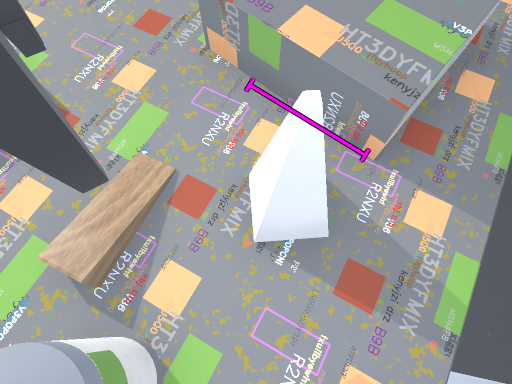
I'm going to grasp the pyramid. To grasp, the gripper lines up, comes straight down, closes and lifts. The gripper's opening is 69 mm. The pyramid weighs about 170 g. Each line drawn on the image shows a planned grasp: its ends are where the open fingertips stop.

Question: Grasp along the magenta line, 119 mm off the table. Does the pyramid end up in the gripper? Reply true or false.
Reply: false

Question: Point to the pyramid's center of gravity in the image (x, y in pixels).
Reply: (291, 185)
